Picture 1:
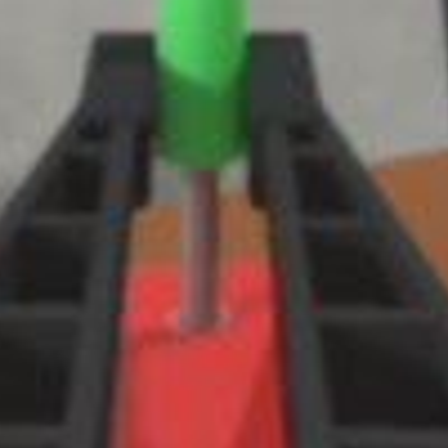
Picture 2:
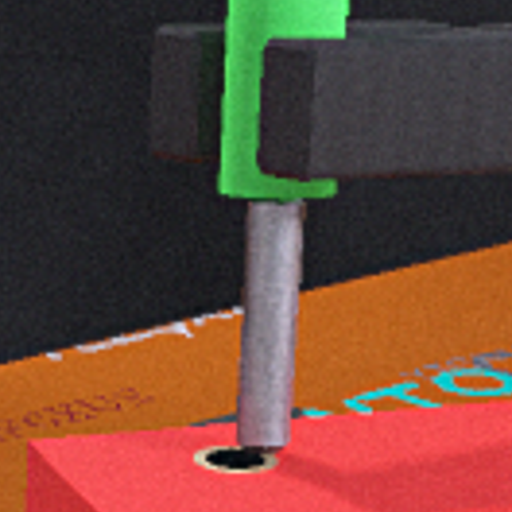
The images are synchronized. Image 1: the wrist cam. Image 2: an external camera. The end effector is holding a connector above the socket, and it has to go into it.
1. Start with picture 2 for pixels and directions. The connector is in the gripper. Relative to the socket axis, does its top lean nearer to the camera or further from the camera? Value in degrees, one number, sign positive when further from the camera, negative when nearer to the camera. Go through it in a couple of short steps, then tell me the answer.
If it were straight, the connector would be seen about 72° from end-on
It's seen about 80° from end-on
Its top leans 80 - 72 = 8° further from the camera, so its lower end points nearer to the camera
So: 8
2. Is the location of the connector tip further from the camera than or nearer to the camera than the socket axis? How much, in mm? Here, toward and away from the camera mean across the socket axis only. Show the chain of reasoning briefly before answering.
Picture 2: lower end at x=261, y=450, socket at x=235, y=459
Picture 1: lower end at x=198, y=324, socket at x=198, y=318
Let g be the gap along the axis, d the offset away from picture 2's camera, and s the offset to the right in picture 2
s ≈ 1.9 mm
In picture 2 it looks 0.7 mm out along the axis: 0.95 g + 0.32 d = 0.7
In picture 1 it looks -0.1 mm across the axis (right is positive): 0.8 d - 0.6 s = -0.1
Solving: g = 0.3 mm, d = 1.3 mm
So: further, 1.3 mm
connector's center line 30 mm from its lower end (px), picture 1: x=200, y=31
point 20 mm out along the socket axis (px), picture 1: x=172, y=125
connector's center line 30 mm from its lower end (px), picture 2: x=287, y=10
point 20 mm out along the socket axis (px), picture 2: x=256, y=179
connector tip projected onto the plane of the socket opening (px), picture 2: x=261, y=455
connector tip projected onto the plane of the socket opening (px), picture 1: x=199, y=327
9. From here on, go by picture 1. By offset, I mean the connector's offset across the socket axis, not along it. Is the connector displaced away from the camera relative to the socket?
No
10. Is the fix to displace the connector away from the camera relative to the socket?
Yes
